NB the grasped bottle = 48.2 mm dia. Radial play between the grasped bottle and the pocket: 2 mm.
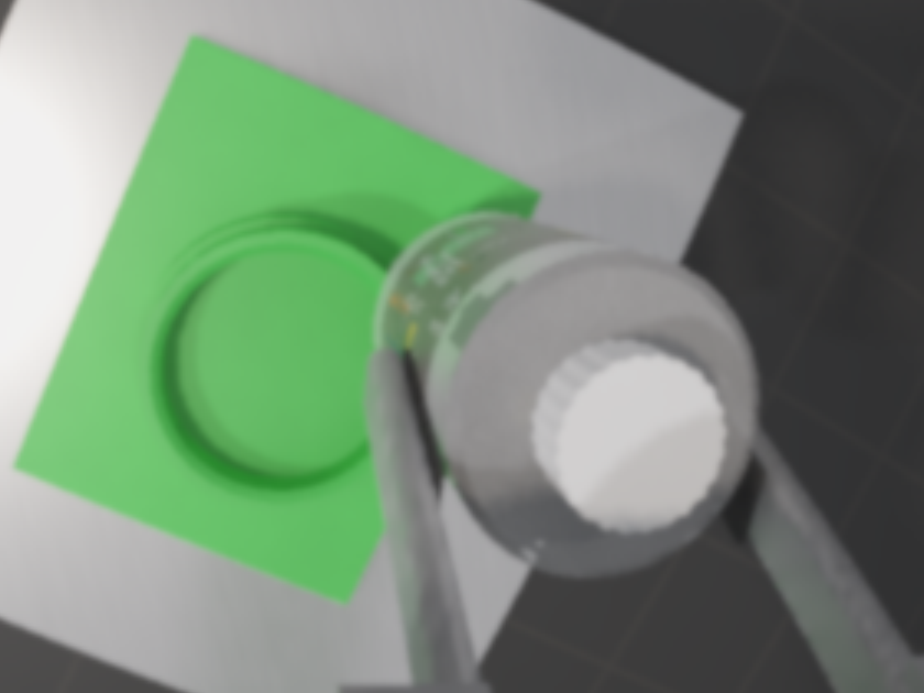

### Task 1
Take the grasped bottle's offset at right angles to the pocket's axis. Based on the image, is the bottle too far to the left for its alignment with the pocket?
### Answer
No
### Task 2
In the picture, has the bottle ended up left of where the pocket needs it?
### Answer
No
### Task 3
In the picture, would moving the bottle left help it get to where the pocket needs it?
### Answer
Yes
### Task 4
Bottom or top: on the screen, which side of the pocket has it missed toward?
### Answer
top
